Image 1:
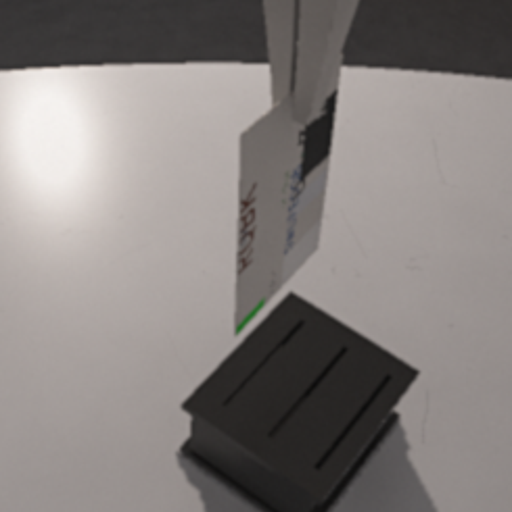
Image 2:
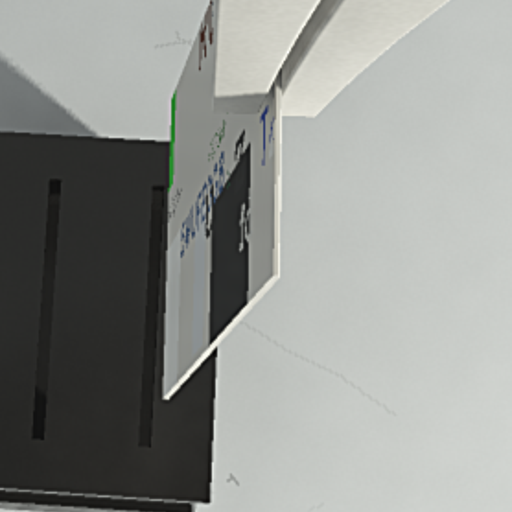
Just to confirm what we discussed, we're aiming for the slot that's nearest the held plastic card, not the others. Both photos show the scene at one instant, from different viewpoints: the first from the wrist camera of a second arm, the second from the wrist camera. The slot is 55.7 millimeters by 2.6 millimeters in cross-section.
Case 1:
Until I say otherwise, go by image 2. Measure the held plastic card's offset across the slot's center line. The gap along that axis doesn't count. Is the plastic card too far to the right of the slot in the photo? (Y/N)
N

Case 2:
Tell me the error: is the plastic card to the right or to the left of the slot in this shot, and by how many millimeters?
To the left, 1 millimeter

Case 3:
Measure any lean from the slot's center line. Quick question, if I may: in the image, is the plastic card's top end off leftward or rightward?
It is off 2.9° rightward.

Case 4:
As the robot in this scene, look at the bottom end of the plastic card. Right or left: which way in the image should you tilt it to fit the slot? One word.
right

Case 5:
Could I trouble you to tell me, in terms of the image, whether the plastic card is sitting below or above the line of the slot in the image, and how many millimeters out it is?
Above, 2 mm

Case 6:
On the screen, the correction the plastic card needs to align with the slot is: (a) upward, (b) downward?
(b) downward
